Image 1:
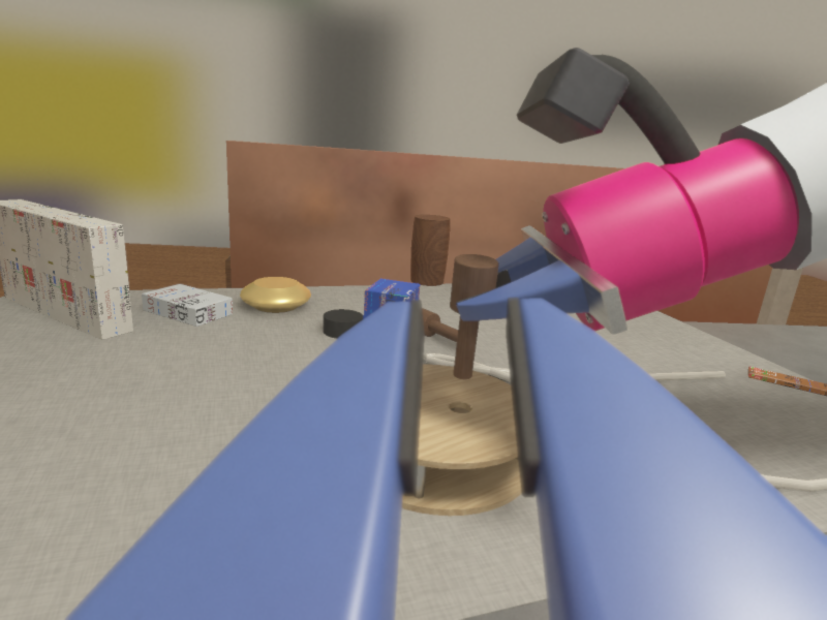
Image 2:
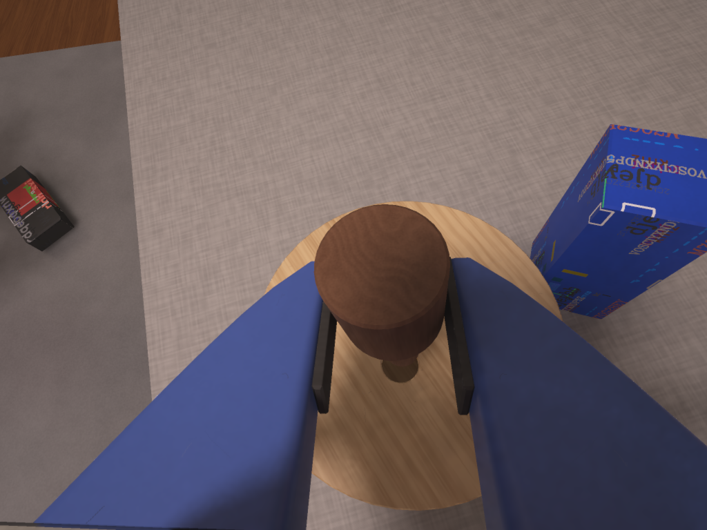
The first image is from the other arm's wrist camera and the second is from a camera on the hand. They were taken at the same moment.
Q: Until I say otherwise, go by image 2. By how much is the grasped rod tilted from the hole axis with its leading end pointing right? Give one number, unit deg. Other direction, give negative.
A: 4

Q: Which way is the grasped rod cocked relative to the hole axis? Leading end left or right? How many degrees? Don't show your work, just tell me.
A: right, 4 degrees
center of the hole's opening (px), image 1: (460, 407)
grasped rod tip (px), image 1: (462, 374)
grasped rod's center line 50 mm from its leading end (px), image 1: (474, 280)
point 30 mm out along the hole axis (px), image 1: (466, 353)
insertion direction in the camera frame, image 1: [-0.07, 0.95, 0.31]
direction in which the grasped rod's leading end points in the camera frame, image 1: [-0.07, 0.92, 0.38]
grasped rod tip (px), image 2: (401, 348)
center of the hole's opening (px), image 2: (400, 363)
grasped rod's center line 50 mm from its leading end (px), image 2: (385, 285)
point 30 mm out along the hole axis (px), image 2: (401, 341)
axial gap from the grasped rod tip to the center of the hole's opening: 18.2 mm
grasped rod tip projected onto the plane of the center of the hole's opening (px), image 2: (401, 361)
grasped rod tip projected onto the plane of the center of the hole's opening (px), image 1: (459, 407)
